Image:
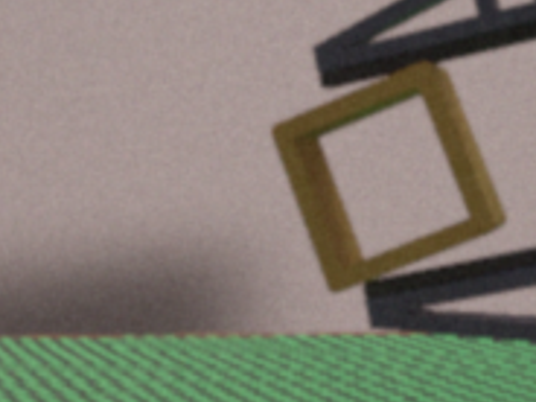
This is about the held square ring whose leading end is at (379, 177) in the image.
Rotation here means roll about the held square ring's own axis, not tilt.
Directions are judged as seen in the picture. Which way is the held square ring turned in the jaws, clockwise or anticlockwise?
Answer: anticlockwise

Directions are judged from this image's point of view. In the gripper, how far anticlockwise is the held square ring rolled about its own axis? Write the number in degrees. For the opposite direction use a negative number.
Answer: 9

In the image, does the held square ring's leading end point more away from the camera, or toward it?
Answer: toward

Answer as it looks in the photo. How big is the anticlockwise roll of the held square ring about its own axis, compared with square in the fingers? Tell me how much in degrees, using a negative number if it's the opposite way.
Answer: 9

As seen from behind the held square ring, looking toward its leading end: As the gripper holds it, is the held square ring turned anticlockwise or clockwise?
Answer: clockwise
